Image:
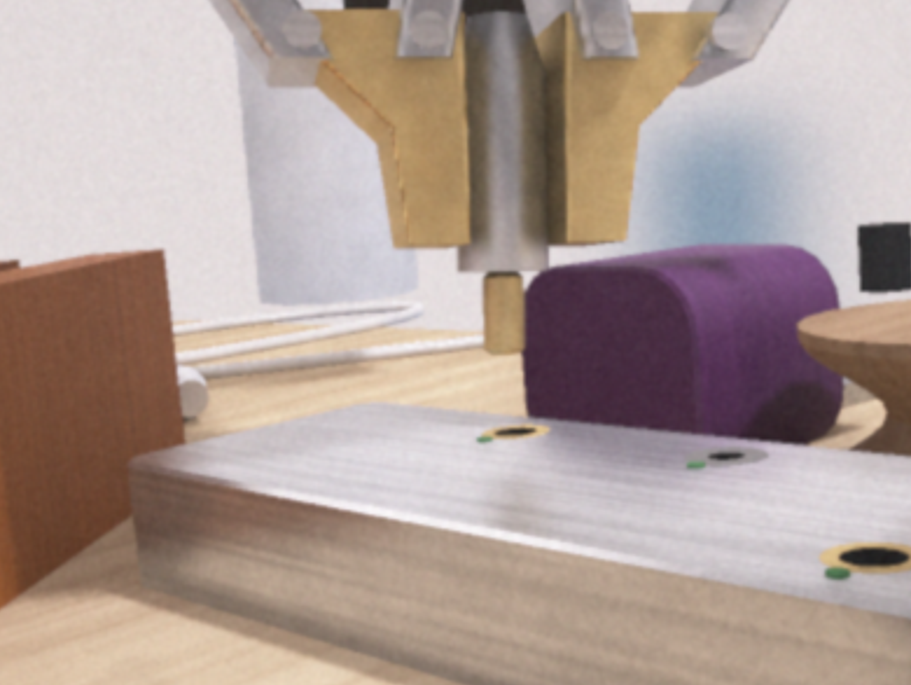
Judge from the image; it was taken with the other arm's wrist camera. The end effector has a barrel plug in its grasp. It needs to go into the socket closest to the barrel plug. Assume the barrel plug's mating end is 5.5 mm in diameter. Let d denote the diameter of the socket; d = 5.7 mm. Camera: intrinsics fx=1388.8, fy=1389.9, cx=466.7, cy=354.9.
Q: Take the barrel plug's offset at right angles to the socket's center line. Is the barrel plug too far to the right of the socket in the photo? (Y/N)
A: N
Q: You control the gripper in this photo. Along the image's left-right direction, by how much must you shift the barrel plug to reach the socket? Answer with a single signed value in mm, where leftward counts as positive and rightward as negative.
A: -1 mm
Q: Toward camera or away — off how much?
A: 9 mm away from the camera.
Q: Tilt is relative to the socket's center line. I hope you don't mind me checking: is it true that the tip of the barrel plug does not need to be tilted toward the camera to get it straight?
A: Yes
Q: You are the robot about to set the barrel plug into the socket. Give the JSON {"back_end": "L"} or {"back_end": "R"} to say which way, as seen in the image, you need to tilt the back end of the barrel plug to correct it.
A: {"back_end": "L"}
